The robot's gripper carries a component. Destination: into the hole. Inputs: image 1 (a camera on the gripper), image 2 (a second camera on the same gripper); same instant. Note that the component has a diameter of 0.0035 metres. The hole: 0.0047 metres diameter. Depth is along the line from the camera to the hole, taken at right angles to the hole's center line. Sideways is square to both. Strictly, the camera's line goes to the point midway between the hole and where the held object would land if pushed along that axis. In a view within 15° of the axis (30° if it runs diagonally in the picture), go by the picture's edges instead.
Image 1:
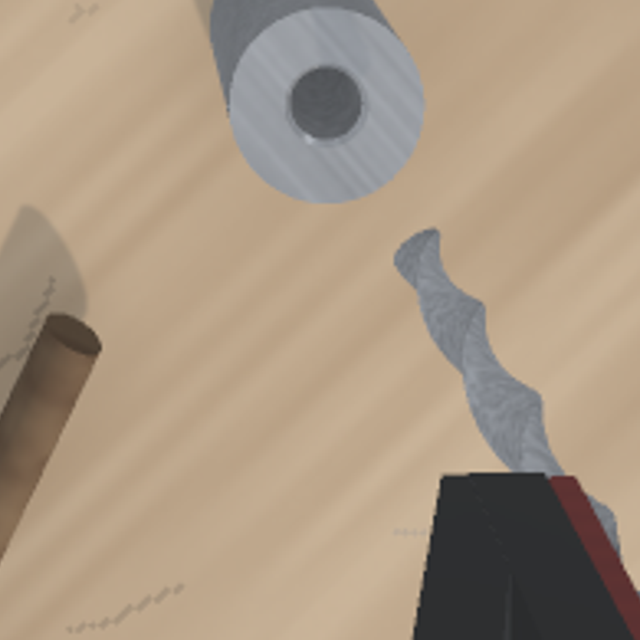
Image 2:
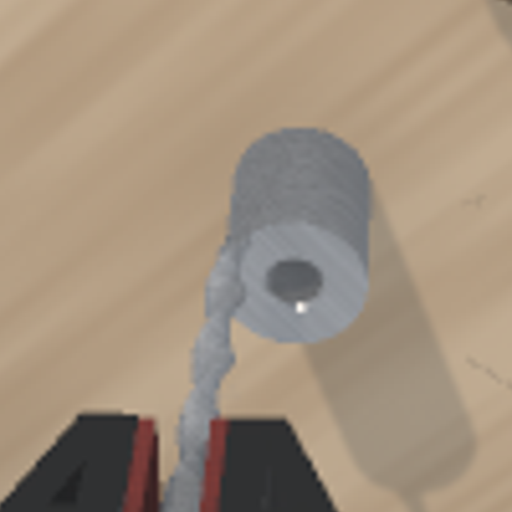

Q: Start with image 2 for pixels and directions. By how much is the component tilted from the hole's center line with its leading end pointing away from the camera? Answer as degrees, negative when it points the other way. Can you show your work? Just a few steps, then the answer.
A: If it were straight, the component would be seen about 34° from end-on
It's seen about 34° from end-on
Its tail end leans 34 - 34 = 0°
So: 0
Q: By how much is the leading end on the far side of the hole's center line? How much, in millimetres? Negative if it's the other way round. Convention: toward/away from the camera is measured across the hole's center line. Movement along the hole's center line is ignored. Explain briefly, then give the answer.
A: Image 2: leading end at [234, 247], hole at [294, 284]
Image 1: leading end at [416, 247], hole at [326, 105]
Let g be the gap along the axis, d the offset away from image 2's camera, and s the offset to the right in image 2
s ≈ -5.3 mm
In image 2 it looks -2.7 mm out along the axis: 0.56 g + 0.83 d + 0.02 s = -2.7
In image 1 it looks 9.4 mm out along the axis: 0.38 g - 0.81 d - 0.45 s = 9.4
Solving: g = 4.8 mm, d = -6.4 mm
So: -6.4
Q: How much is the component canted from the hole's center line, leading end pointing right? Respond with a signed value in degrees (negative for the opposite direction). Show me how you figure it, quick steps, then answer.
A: Leading end at [234, 247]
30 mm back along its center line: [191, 479]
If it were straight, that would be at [206, 477]
The difference has a component of 15.0 px left
At about 14.08 px/mm, that's 15.0 / 14.08 = 1.1 mm
Its tail end leans asin(1.1 / 30) = 2° that way, so its leading end points right
So: 2
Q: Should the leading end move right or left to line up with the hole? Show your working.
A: Leading end at [234, 247], hole at [294, 284]
Gap along the axis ≈ 4.8 mm
Pushed straight in, it lands at [238, 216]
Its miss has a component of 62.5 px left
Scale that way ≈ 11.75 px/mm
Offset = 62.5 / 11.75 = 5.3 mm
So: right
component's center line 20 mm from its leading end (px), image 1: [531, 450]
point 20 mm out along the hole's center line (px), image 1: [392, 255]
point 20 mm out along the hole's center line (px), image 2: [283, 427]
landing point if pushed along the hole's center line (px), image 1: [399, 212]
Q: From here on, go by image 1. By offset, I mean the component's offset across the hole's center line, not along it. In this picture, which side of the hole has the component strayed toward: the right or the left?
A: It has strayed toward the right.
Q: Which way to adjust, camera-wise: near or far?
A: Near.
